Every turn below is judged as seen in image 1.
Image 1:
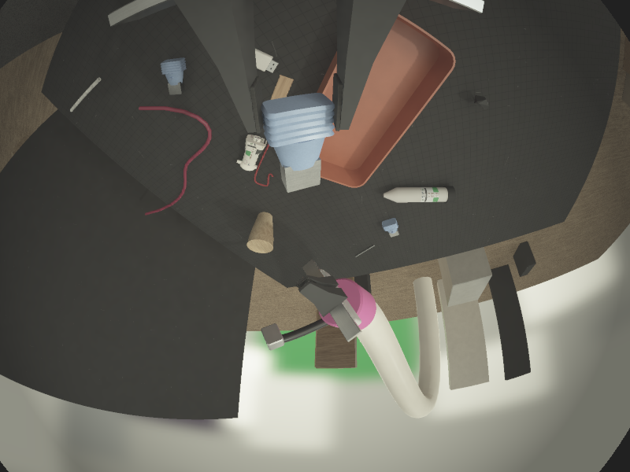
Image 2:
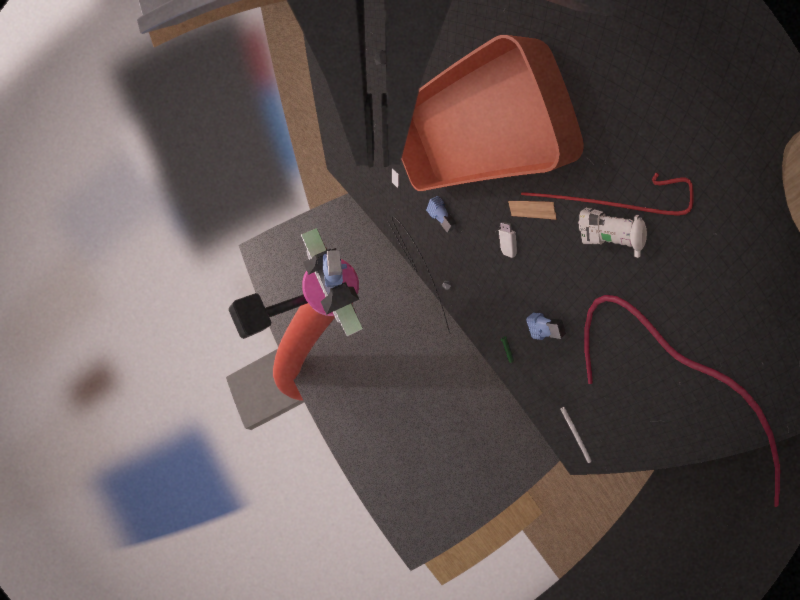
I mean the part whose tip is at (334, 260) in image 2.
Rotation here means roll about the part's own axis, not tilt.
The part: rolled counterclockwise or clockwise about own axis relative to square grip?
counterclockwise
